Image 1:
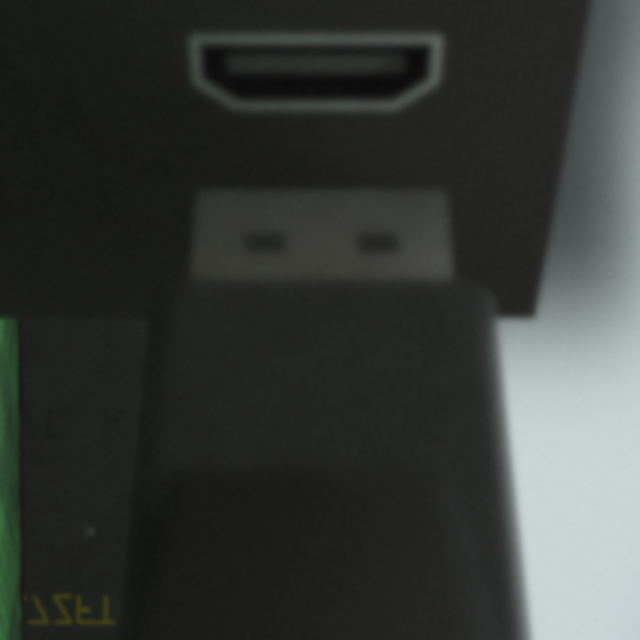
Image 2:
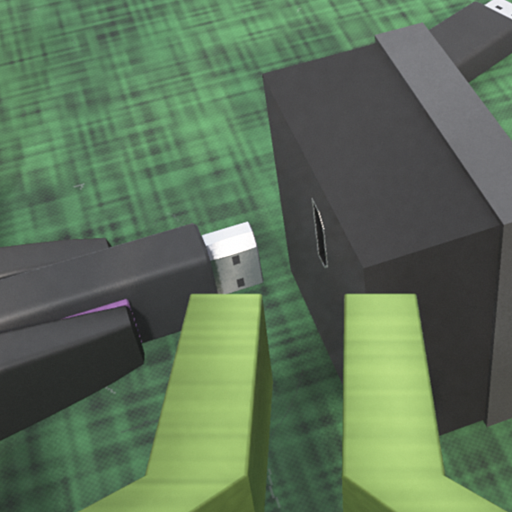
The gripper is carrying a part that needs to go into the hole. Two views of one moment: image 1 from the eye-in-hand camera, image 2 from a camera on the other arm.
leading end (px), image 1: (320, 214)
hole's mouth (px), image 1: (315, 72)
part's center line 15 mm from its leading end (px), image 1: (322, 428)
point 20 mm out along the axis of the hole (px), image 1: (317, 317)
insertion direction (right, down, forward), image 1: [0.00, -0.75, 0.66]
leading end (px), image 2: (257, 256)
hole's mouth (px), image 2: (320, 237)
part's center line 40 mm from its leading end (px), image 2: (39, 322)
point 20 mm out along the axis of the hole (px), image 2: (217, 269)
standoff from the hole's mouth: 12.3 mm
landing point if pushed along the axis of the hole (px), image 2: (320, 236)
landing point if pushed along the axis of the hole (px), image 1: (319, 73)
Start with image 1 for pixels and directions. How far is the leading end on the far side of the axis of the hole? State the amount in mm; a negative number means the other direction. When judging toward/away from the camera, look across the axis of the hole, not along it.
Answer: 0.0
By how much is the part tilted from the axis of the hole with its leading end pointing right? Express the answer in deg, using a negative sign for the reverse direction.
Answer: 0
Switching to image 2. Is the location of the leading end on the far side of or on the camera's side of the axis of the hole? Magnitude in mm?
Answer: camera's side, 0.2 mm
